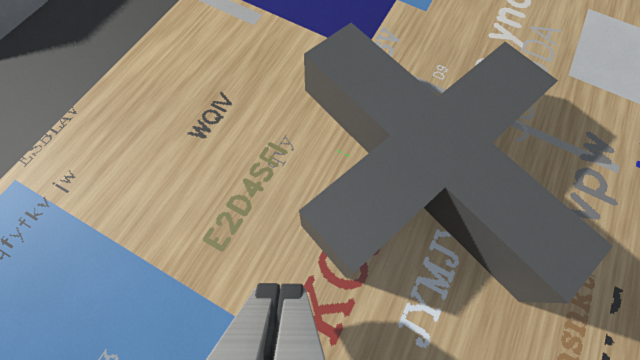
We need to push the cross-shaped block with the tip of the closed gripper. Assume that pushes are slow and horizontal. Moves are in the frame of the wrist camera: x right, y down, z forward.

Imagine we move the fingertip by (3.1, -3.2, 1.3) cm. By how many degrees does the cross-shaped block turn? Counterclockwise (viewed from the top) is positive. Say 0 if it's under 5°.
0
